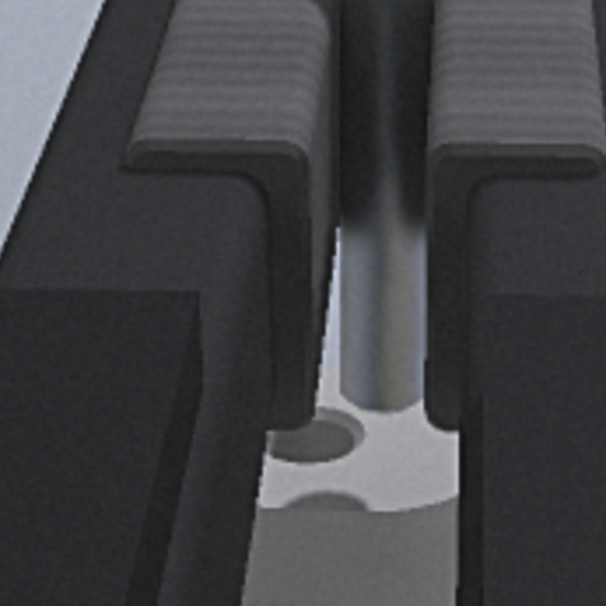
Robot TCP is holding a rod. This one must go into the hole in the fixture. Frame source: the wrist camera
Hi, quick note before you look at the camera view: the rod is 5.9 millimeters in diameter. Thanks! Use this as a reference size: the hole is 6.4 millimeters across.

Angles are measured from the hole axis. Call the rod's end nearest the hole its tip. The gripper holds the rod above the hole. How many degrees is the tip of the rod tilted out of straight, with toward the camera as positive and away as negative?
-2.1°

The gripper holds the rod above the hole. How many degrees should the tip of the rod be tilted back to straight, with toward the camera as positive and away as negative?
+2.1°

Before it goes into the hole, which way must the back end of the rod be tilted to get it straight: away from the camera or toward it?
The back end must be tilted 2.1° away from the camera.

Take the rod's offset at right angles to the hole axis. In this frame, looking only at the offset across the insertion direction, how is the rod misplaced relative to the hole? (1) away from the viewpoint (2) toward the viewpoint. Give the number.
2

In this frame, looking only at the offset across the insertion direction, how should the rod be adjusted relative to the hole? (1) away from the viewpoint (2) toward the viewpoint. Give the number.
1

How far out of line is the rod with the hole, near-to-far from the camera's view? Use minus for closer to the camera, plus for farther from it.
-6 mm

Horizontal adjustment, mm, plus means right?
-5 mm

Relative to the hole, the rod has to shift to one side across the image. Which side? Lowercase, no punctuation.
left
